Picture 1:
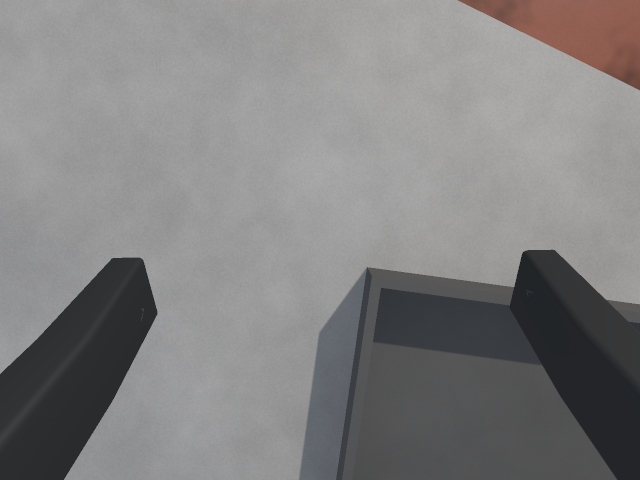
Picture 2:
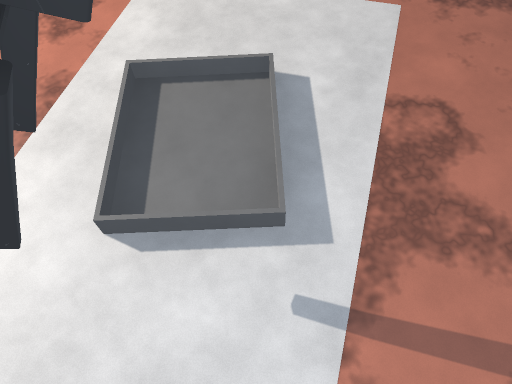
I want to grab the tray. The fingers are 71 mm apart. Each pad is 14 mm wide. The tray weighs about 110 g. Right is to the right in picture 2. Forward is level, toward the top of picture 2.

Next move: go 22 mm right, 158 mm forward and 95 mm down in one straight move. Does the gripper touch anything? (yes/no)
yes
